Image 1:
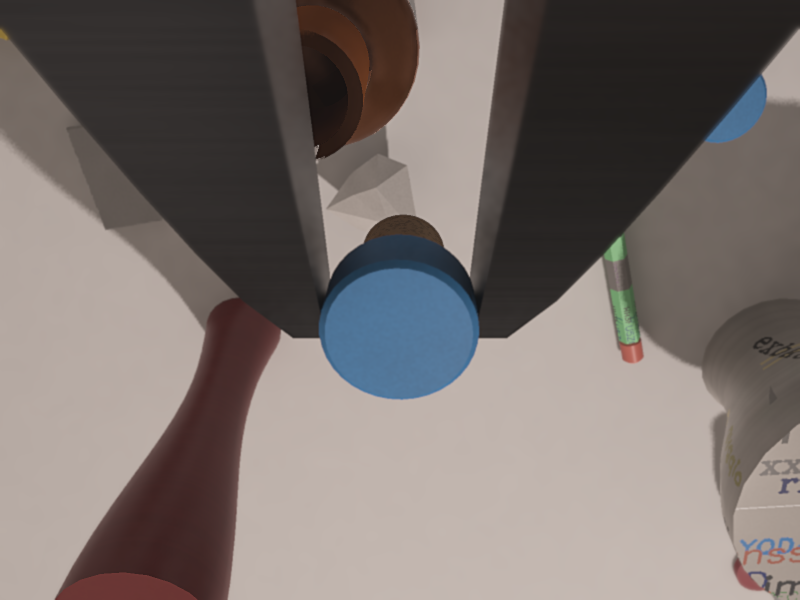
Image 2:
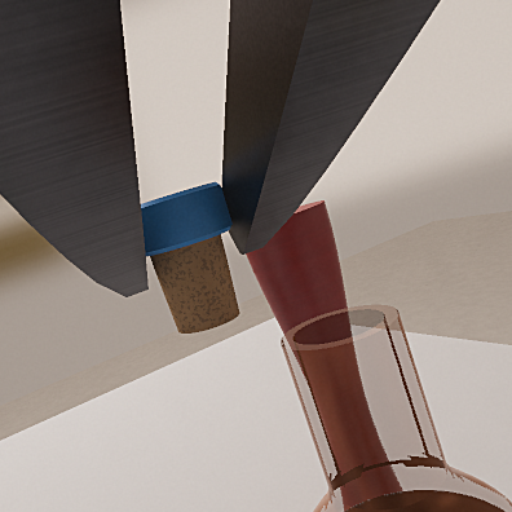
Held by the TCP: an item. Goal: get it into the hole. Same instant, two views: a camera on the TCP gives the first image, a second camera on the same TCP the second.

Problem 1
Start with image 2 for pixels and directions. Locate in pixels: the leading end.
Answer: [208, 321]

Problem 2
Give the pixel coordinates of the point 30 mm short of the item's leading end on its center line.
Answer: [172, 205]

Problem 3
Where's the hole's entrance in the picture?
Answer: [337, 326]

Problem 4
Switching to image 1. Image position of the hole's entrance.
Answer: [296, 98]

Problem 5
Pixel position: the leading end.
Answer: [403, 253]

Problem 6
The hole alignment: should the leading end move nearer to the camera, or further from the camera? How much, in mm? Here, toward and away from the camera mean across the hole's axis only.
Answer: Nearer, 24.4 mm

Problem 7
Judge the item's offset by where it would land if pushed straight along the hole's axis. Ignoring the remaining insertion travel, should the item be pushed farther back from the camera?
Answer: No.

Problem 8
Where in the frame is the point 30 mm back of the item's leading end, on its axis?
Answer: [399, 328]

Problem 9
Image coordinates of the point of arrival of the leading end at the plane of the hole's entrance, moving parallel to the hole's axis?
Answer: [403, 244]

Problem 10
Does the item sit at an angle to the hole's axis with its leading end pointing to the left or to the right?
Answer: Right

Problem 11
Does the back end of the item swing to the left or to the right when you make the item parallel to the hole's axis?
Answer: Right

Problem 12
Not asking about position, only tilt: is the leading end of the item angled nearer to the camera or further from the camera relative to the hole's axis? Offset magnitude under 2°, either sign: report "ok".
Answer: ok

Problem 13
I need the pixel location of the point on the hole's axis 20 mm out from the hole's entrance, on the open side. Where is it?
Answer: [281, 128]

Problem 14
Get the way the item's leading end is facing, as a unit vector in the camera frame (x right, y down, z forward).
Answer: [0.03, -0.45, 0.89]

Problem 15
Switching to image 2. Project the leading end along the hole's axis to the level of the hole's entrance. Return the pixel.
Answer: [214, 337]

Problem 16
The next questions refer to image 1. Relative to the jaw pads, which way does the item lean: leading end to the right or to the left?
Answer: Right
